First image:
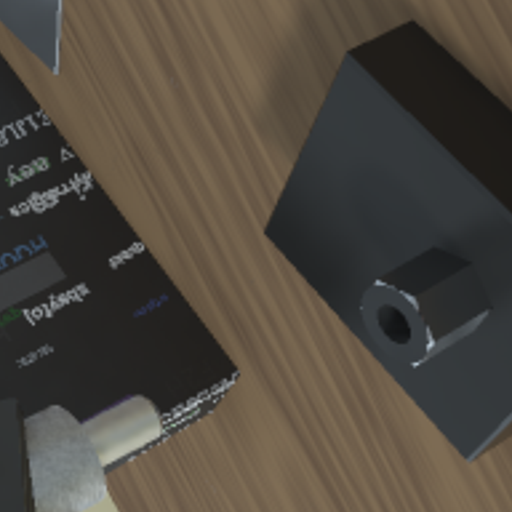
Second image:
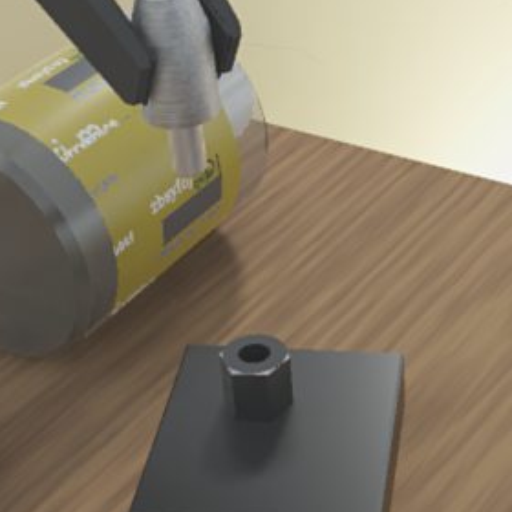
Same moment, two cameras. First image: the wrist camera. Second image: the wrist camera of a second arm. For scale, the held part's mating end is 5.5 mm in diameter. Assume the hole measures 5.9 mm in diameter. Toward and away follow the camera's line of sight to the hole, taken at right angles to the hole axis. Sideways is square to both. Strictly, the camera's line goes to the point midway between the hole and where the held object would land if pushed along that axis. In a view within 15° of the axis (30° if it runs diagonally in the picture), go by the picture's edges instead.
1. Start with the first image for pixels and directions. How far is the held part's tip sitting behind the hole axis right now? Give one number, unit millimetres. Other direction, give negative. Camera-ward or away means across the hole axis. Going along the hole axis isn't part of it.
-5.4
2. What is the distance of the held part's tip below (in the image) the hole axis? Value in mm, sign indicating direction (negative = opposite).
-5.5
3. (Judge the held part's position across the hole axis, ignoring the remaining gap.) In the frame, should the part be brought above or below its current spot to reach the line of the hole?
Below
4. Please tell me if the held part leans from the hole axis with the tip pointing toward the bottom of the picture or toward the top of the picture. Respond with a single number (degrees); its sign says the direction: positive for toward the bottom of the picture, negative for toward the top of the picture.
2
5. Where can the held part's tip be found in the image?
(152, 413)
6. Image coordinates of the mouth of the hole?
(394, 324)
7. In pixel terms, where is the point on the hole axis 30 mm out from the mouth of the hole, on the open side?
(218, 428)
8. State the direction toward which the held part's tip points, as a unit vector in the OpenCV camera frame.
[0.86, -0.38, 0.34]
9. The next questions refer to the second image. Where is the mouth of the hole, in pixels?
(254, 353)
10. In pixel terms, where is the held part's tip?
(190, 170)
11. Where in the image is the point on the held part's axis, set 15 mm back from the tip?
(177, 86)
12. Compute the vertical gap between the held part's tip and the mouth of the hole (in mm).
38.9
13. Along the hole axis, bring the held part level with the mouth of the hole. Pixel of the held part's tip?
(213, 364)
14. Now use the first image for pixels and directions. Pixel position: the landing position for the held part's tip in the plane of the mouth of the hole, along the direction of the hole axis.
(392, 276)
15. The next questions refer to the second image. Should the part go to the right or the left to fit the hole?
It should go to the right.
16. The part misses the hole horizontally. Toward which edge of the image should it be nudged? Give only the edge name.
right
